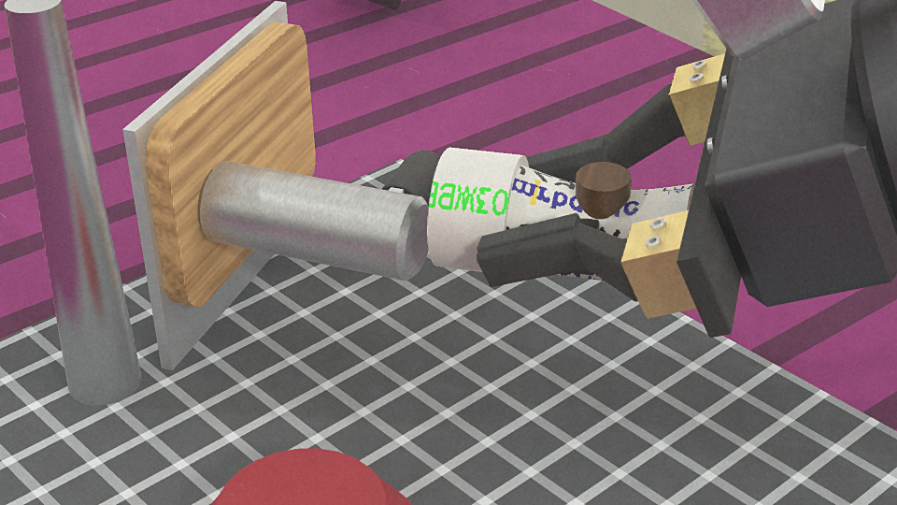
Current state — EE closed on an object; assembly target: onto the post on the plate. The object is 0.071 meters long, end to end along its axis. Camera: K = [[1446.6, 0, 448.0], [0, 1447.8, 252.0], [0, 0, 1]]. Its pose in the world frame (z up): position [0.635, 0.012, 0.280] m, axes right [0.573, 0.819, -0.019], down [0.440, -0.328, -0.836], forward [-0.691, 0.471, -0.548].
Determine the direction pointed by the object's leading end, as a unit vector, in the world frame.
[-0.77, -0.64, -0.01]
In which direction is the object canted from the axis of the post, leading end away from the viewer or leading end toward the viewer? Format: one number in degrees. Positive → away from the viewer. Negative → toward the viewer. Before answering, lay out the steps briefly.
Leading end at (443, 206)
50 mm back along its center line: (611, 226)
If it were straight, that would be at (607, 237)
The difference has a component of 3.2 px away from the viewer
At about 0.74 px/mm, that's 3.2 / 0.74 = 4.3 mm
Its tail end leans asin(4.3 / 50) = 5° that way, so its leading end points toward the viewer
=> -5
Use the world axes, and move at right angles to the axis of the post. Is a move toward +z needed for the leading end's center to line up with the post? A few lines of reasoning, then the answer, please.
Move toward the bottom of the picture ≈ 10.9 mm, along [0.31, -0.47, -0.83]
Move away from the viewer ≈ 3.5 mm, along [-0.46, 0.69, -0.56]
z: 10.9 × -0.83 + 3.5 × -0.56 = -11.0 mm
=> no
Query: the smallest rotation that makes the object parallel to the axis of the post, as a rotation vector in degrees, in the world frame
[0, 0, -6]
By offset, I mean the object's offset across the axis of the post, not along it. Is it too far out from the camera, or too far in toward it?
Too far in toward the camera, 3.5 mm.
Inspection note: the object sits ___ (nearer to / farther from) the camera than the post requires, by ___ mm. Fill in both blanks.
Nearer to, 3.5 mm
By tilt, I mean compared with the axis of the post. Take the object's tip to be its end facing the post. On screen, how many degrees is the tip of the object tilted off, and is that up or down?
4°, down
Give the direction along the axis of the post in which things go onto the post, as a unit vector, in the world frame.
[-0.83, -0.56, 0.00]
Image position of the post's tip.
(419, 239)
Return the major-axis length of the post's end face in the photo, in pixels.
72
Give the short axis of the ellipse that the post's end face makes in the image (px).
24
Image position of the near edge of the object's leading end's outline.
(428, 203)
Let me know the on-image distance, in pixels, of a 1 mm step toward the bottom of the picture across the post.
3.4
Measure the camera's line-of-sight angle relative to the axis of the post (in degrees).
71
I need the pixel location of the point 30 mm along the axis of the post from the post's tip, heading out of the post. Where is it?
(514, 258)
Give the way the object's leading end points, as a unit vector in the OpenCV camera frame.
[-0.97, -0.12, 0.23]
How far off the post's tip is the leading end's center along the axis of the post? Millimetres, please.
6.7 mm
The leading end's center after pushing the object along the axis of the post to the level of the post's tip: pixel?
(421, 203)
